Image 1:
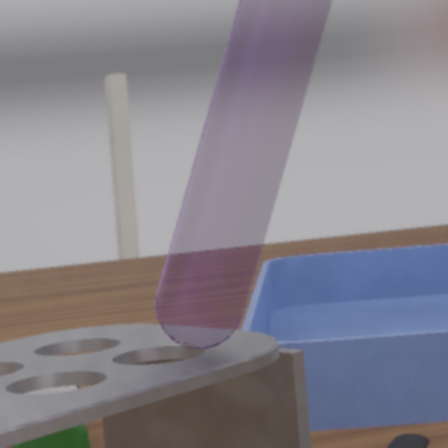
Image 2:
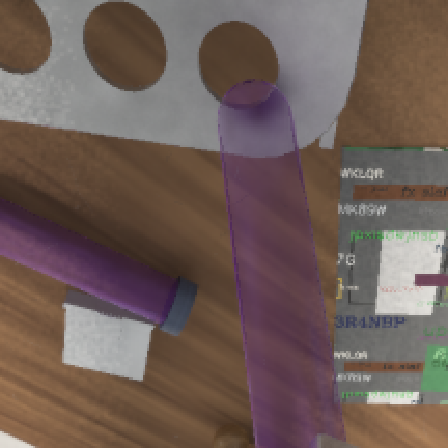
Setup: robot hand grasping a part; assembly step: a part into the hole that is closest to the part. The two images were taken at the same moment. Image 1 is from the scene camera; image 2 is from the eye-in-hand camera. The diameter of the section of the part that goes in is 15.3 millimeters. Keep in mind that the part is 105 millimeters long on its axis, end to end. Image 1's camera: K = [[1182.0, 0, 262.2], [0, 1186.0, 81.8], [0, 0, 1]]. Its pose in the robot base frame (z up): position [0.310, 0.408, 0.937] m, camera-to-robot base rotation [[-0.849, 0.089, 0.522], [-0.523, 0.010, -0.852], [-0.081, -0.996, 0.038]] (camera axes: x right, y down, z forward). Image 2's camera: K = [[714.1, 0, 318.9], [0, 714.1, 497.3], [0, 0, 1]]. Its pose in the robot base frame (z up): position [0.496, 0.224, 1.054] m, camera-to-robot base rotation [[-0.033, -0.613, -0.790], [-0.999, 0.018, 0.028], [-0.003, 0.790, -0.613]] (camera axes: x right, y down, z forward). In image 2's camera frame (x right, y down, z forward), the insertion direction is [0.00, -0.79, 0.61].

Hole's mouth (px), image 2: [238, 66]
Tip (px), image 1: [187, 345]
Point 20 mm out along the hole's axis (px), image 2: [230, 112]
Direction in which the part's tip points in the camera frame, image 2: [-0.14, -0.94, 0.31]
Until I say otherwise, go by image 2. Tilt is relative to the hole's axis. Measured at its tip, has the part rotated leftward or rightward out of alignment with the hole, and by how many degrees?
Leftward, 12.4°
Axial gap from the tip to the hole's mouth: 1.3 mm
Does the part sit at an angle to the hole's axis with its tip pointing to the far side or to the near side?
Near side
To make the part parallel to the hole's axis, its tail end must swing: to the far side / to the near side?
Near side
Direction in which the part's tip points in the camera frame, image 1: [-0.27, 0.96, 0.03]
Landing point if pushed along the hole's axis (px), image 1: [188, 353]
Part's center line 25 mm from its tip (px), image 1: [227, 206]
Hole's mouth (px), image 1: [158, 355]
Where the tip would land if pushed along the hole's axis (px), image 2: [252, 91]
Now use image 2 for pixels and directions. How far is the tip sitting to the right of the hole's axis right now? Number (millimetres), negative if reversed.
3.4
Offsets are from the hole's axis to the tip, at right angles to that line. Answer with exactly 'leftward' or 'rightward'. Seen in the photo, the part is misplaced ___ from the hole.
rightward
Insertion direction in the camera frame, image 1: [0.08, 1.00, -0.04]
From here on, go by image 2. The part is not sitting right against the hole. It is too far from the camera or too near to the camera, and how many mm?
Too far from the camera, by 4.0 mm.
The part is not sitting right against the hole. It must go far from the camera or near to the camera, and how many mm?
Near to the camera, by 4.0 mm.
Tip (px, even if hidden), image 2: [251, 94]
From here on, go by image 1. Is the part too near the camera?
Yes
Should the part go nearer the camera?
No
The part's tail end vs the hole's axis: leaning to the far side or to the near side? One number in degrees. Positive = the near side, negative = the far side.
5.8
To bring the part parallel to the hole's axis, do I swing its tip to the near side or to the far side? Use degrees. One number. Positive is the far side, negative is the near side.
-5.8
